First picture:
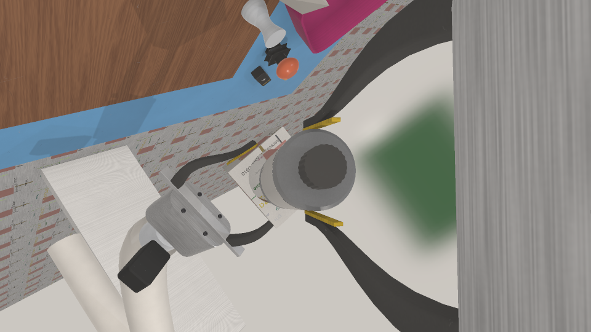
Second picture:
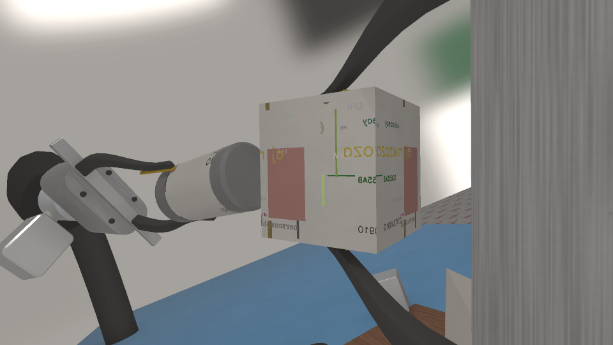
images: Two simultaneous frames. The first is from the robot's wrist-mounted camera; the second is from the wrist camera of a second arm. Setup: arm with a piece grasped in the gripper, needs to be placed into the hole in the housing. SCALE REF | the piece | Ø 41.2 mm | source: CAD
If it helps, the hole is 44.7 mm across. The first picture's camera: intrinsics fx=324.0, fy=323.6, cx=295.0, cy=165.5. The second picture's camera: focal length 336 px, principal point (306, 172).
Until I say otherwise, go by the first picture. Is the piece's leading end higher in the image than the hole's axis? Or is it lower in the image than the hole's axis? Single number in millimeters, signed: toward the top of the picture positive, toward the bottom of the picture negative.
1
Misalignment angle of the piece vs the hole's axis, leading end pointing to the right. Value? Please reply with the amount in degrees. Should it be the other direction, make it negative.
4
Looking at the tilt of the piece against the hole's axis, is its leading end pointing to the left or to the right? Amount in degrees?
4° right
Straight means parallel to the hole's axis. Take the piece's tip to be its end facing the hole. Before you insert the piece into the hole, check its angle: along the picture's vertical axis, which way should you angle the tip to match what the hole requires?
Up
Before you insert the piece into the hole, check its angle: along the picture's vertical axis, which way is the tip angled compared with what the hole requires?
Down
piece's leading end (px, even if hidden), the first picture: (287, 179)
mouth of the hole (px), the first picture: (276, 176)
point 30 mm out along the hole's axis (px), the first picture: (286, 180)
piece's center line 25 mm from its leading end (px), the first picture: (295, 177)
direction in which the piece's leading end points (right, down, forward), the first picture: [-0.22, 0.11, 0.97]
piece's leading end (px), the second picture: (250, 175)
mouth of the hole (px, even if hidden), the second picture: (295, 175)
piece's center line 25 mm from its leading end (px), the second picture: (224, 182)
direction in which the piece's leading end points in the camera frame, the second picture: [0.77, -0.18, -0.61]
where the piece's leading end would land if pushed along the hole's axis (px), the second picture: (296, 175)
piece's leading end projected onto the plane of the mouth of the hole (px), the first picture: (276, 175)
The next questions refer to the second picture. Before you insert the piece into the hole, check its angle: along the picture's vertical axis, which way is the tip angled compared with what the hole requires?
Up
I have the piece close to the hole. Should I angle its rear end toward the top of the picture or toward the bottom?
Top
